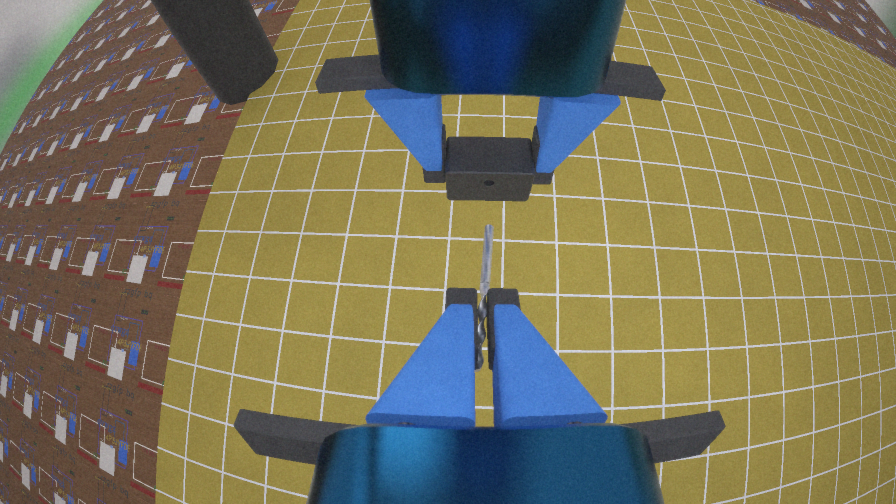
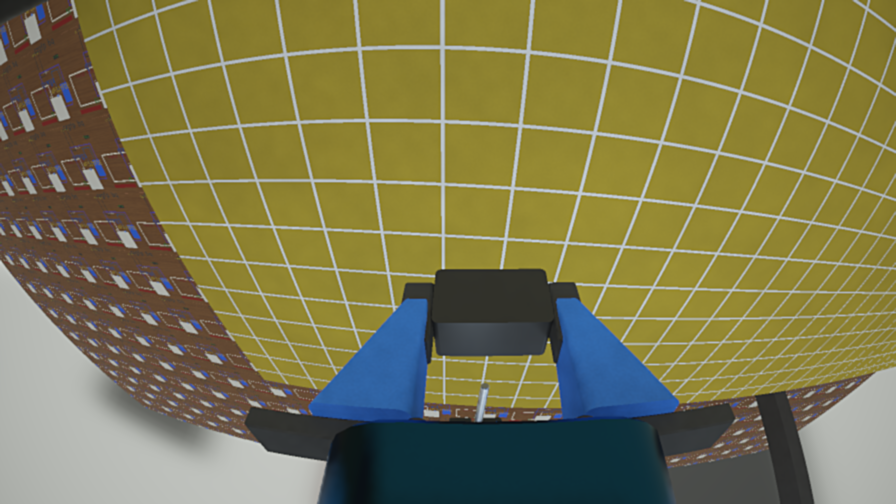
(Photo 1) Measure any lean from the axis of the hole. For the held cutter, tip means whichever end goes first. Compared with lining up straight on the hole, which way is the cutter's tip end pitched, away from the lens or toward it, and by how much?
Away from the lens, 10°
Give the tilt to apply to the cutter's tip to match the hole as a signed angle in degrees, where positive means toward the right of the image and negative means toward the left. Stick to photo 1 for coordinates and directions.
-4°
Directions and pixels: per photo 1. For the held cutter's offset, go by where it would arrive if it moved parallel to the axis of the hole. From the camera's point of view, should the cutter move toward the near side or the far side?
Toward the far side.
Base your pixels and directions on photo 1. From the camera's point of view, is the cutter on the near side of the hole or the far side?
The near side.
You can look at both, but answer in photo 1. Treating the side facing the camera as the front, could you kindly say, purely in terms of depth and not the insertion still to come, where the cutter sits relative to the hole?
In front of it
